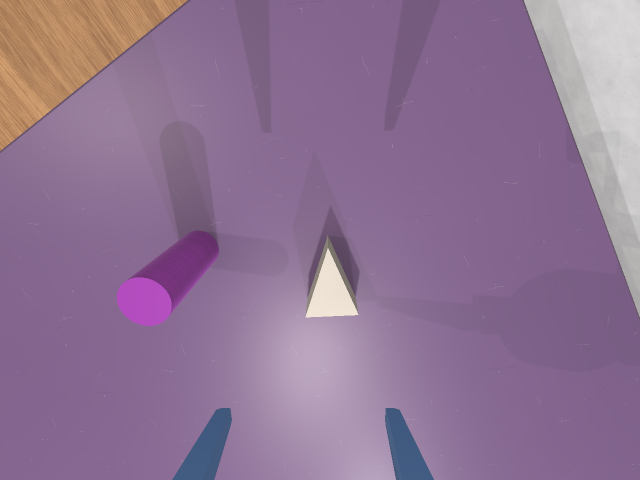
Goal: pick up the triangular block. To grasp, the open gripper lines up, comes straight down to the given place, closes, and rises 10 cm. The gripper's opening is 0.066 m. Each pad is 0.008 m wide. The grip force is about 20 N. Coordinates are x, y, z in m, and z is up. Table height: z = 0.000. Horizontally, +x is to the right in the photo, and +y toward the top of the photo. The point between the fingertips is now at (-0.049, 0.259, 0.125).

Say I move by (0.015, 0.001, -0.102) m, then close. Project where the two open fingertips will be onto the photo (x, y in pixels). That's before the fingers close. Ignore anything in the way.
(289, 297) and (382, 297)

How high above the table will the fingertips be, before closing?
0.023 m

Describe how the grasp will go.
It's held firmly, and lifts cleanly.

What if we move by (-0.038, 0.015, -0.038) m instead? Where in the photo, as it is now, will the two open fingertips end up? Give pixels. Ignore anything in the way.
(176, 331) and (301, 330)

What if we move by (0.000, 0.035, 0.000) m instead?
(223, 344) and (390, 343)
